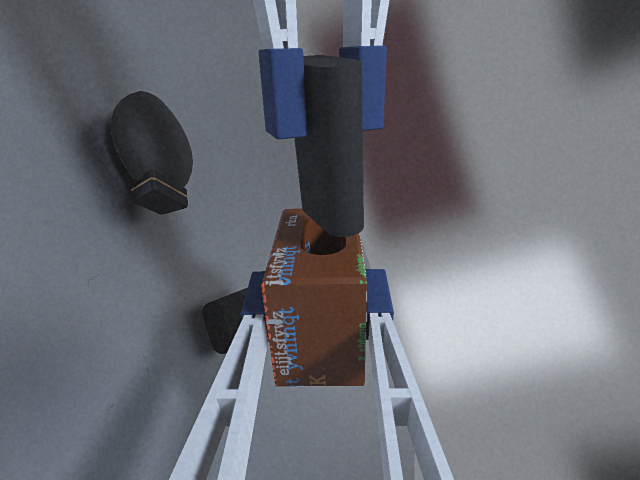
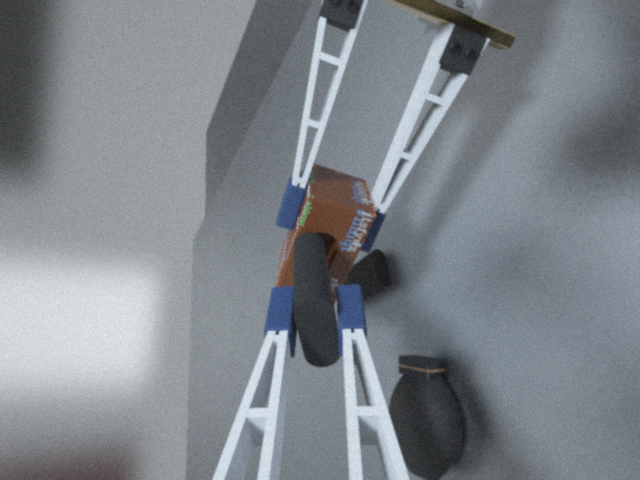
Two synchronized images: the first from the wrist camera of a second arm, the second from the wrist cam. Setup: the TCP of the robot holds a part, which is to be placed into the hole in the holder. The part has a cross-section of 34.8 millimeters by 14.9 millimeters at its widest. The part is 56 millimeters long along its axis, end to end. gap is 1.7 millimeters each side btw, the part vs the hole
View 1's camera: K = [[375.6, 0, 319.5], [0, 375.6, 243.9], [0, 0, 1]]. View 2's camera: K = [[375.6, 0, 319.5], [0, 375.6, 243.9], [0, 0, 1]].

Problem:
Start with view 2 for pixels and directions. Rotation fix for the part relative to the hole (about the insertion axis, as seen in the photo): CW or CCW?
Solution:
CW
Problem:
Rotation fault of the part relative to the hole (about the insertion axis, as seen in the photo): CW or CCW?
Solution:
CCW
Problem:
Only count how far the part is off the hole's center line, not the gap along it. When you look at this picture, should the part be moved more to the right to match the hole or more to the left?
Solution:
right
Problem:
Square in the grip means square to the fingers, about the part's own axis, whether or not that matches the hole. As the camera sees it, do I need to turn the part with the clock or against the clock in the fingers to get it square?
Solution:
with
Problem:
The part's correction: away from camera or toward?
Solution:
Away from the camera.
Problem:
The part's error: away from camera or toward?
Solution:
Toward the camera.
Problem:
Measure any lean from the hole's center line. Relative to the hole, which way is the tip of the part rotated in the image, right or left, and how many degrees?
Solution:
Left, 3 degrees
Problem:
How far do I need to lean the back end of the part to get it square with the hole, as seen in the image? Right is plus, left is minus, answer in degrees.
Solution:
-3°
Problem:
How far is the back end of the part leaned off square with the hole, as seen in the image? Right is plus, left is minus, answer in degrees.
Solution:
3°
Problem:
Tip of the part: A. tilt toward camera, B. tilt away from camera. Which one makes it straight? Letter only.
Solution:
A
